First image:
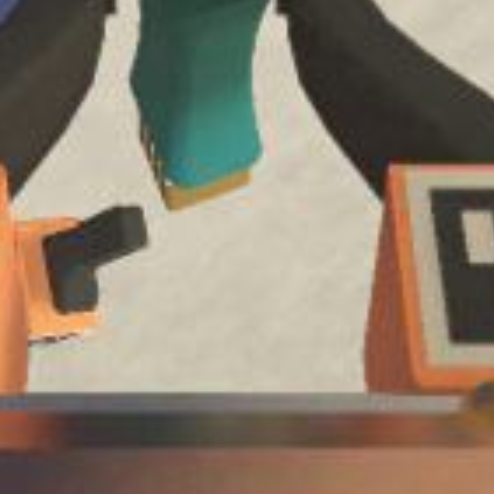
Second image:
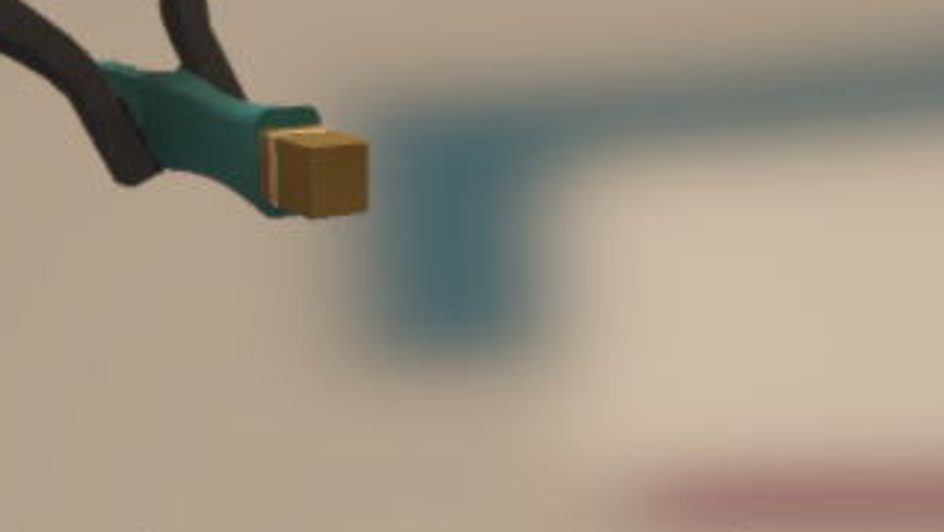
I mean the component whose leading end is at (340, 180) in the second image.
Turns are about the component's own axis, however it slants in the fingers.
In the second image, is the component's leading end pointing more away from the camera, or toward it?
Toward

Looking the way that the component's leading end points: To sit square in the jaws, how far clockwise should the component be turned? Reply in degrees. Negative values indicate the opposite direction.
21

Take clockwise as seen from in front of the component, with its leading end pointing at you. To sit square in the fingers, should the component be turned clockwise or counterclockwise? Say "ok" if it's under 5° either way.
Counterclockwise

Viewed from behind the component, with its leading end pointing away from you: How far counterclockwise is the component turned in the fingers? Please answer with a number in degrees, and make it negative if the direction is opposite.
21
